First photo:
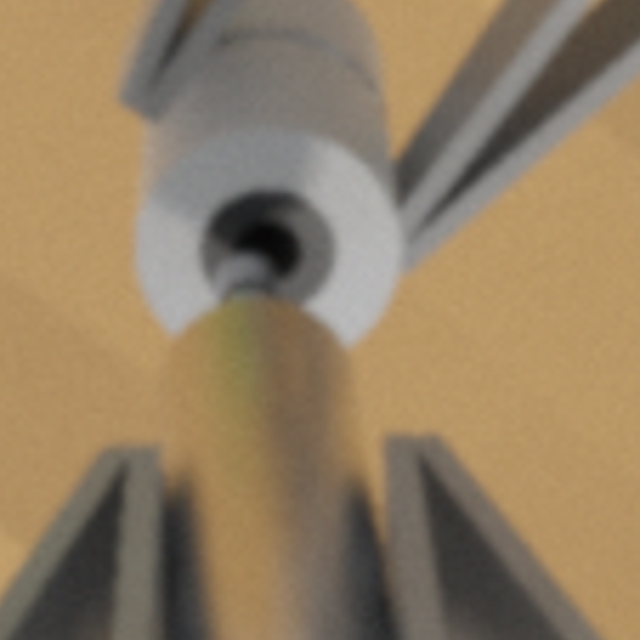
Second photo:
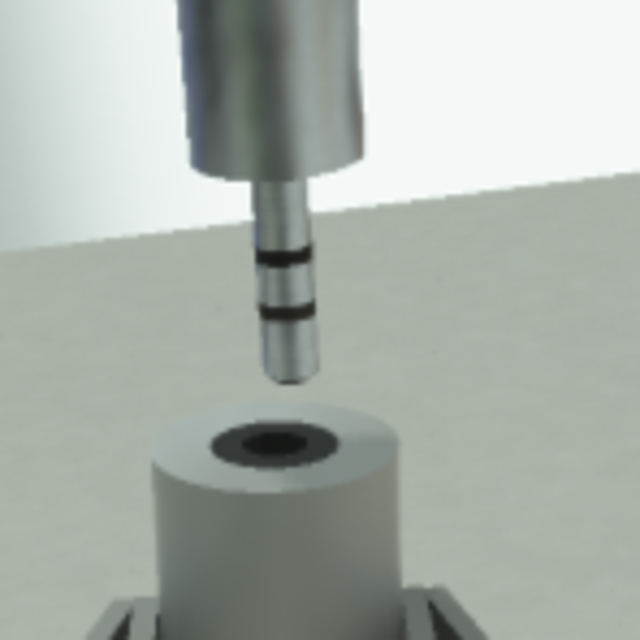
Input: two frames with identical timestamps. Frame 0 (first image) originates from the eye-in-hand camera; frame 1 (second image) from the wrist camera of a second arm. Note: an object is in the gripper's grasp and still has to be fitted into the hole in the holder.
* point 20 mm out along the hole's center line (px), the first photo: [269, 406]
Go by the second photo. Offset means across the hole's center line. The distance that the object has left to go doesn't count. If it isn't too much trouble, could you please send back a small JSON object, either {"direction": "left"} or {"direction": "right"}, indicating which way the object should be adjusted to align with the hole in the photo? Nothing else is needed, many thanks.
{"direction": "left"}
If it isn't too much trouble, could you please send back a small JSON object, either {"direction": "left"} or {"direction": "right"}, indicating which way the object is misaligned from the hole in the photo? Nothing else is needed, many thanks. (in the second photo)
{"direction": "right"}
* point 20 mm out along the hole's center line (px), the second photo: [264, 127]
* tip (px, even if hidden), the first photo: [245, 278]
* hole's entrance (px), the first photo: [268, 251]
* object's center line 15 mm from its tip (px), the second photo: [276, 139]
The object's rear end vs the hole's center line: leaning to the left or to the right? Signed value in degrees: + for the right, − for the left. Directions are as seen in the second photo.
-2.0
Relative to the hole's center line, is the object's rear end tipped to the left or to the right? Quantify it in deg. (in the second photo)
2.0 deg left
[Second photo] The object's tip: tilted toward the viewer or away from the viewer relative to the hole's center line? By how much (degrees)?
1.3 deg away
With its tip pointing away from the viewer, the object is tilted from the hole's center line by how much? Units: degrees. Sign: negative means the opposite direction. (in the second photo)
1.3
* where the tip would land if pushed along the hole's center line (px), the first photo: [246, 248]
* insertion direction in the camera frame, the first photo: [-0.01, -0.41, 0.91]
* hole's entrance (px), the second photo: [274, 444]
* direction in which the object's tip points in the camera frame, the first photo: [-0.05, -0.41, 0.91]
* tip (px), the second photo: [291, 377]
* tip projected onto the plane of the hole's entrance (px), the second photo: [293, 441]
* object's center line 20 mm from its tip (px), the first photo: [261, 439]
